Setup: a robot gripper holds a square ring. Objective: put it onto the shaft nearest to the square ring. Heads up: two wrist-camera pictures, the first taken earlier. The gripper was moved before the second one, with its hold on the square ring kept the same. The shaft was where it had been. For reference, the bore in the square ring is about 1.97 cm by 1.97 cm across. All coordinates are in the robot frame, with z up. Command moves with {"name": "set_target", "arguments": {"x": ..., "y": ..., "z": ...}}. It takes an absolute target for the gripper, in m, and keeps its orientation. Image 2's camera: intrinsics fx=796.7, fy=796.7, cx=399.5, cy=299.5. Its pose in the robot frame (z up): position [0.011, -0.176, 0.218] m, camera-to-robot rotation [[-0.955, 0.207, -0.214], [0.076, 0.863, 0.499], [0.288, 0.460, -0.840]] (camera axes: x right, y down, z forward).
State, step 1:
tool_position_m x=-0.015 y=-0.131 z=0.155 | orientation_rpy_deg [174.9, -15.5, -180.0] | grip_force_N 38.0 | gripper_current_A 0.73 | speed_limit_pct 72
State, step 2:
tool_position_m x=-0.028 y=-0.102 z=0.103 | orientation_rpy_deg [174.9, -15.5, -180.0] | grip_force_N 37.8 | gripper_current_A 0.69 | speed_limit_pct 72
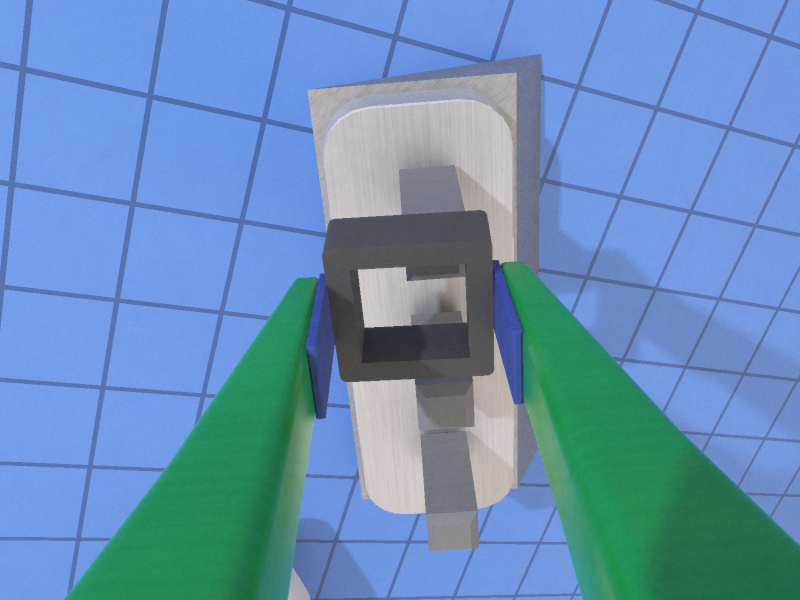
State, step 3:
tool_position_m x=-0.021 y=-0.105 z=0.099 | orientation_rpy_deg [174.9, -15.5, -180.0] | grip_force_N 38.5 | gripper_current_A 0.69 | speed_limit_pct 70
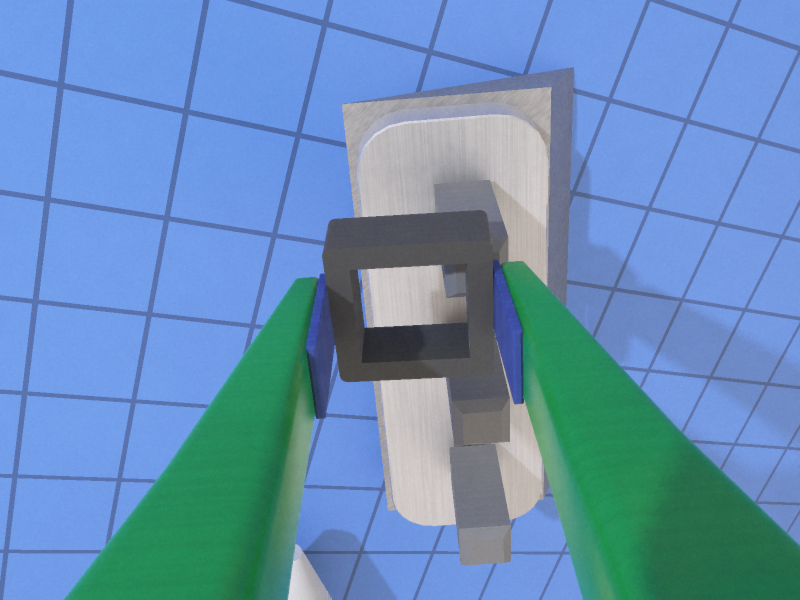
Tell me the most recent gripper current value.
0.69 A
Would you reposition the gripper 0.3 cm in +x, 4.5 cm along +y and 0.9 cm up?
{"name": "set_target", "arguments": {"x": -0.018, "y": -0.060, "z": 0.108}}
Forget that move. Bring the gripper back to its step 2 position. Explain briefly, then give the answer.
Now at x=-0.021 y=-0.105 z=0.099
Move by x=-0.007 y=0.003 z=0.004
x: -0.021 - 0.007 = -0.028
y: -0.105 + 0.003 = -0.102
z: 0.099 + 0.004 = 0.103
Answer: {"name": "set_target", "arguments": {"x": -0.028, "y": -0.102, "z": 0.103}}
